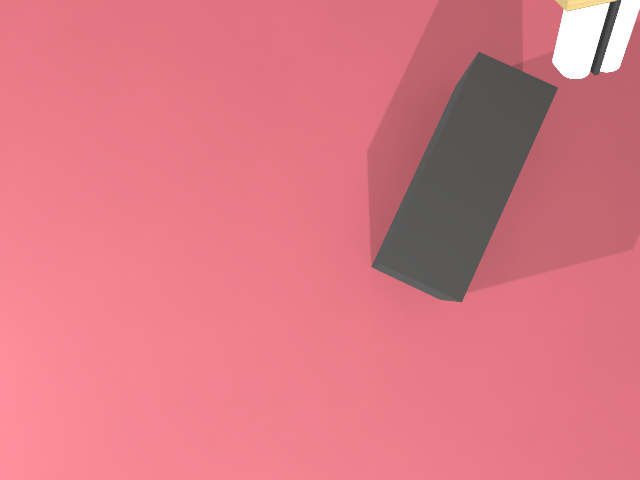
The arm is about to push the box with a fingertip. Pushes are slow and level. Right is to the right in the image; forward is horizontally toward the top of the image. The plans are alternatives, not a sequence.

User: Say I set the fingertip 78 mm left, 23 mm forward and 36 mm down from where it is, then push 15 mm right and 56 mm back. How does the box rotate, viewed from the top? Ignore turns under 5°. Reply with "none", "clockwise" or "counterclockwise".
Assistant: clockwise

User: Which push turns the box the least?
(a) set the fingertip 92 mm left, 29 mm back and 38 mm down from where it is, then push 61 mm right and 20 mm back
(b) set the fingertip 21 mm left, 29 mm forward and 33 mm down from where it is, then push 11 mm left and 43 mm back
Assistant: (b)

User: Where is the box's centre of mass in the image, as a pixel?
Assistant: (458, 183)

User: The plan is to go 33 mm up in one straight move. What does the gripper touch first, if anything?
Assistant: Nothing
